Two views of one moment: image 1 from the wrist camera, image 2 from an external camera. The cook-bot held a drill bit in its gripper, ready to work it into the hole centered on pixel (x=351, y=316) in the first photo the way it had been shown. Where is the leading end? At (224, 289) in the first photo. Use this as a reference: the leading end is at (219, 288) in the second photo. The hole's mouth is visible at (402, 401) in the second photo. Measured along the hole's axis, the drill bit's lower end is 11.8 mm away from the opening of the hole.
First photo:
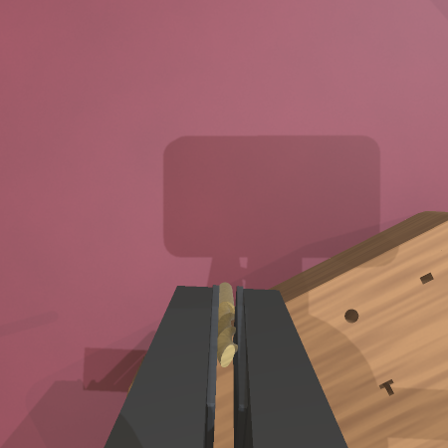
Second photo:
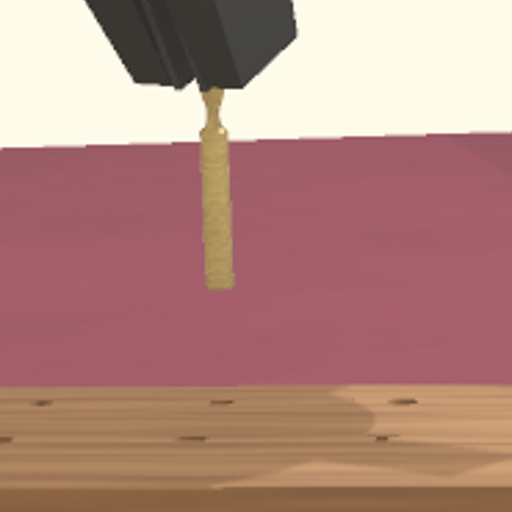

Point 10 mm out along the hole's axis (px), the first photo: (362, 325)
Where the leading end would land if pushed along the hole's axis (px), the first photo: (224, 281)
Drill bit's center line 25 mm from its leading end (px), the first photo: (225, 312)
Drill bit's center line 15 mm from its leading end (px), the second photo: (215, 187)
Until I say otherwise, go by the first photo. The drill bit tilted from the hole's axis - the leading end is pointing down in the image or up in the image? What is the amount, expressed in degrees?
0 degrees
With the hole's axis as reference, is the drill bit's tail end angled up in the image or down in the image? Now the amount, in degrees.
0 degrees
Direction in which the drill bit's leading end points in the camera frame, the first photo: [0.02, -0.03, 1.00]
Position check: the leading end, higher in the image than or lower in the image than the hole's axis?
Higher
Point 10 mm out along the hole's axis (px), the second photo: (401, 331)
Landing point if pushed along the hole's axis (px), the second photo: (222, 367)
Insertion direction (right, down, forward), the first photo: [0.02, -0.03, 1.00]
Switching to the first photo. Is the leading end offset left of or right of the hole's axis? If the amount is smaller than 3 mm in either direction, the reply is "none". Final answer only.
Left
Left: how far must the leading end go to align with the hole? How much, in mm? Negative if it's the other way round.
-38.8
